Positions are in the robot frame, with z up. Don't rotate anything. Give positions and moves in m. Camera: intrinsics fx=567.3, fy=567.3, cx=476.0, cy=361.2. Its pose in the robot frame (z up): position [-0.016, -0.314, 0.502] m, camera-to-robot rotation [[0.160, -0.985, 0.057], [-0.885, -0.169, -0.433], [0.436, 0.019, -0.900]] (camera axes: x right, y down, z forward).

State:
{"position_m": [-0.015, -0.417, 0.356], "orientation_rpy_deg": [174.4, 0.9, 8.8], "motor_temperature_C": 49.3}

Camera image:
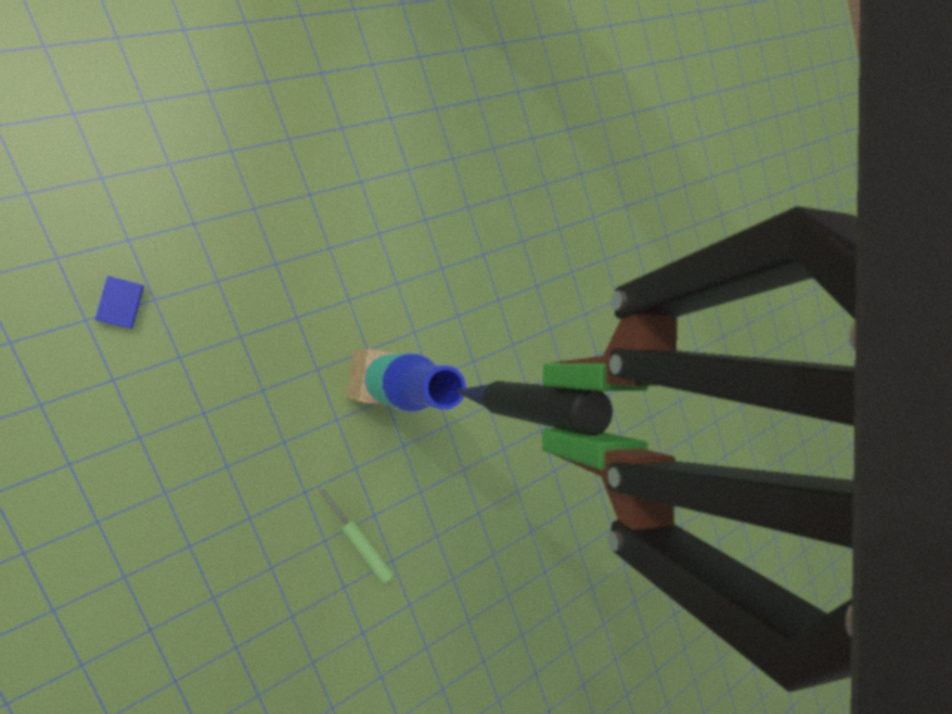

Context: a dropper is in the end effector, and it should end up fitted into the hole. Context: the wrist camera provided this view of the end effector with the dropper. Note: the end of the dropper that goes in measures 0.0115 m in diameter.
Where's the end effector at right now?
[-0.015, -0.417, 0.356]
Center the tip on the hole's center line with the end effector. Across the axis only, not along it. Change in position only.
[0.001, -0.003, 0.000]
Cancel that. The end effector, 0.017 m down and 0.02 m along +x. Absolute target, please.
[0.005, -0.417, 0.339]
